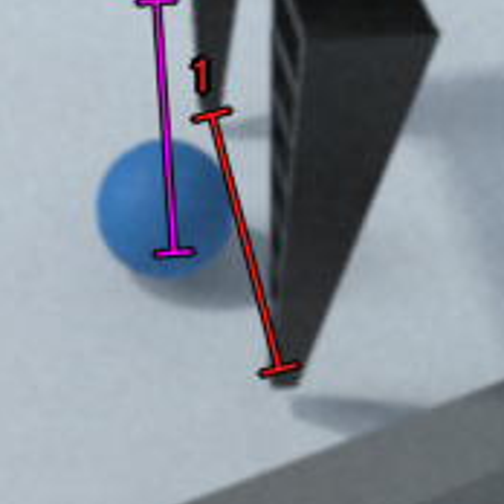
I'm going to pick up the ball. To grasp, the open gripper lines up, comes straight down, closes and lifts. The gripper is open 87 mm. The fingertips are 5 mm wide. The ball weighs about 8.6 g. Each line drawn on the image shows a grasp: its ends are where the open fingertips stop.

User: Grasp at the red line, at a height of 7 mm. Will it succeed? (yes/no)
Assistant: no
